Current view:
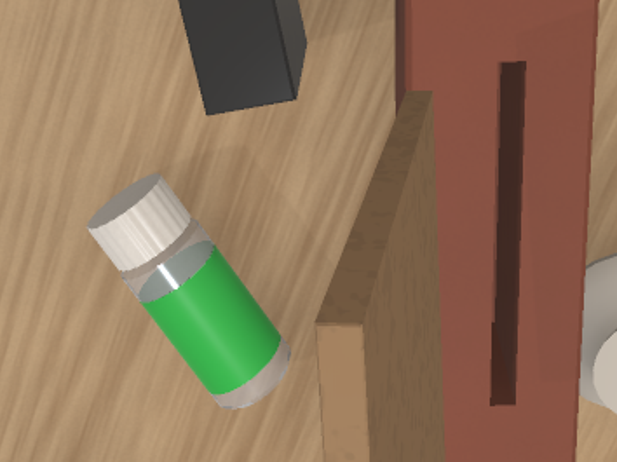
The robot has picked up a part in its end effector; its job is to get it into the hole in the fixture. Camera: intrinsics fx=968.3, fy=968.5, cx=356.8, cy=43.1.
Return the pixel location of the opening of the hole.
(507, 242)
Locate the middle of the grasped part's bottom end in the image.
(426, 287)
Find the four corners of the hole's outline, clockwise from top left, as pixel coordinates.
(497, 61), (526, 61), (515, 405), (490, 405)
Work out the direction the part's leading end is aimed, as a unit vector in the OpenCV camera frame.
[0.16, -0.23, 0.96]
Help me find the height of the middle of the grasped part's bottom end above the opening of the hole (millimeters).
15.5 mm
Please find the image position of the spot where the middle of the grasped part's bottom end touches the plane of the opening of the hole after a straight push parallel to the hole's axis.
(420, 243)
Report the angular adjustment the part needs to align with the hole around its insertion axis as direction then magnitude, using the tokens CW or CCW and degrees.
CW 2.1
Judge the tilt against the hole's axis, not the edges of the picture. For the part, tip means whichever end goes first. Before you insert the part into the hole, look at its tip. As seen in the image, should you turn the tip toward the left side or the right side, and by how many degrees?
The left side, 8.4 degrees
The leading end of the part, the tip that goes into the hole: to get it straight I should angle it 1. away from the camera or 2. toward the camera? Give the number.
2
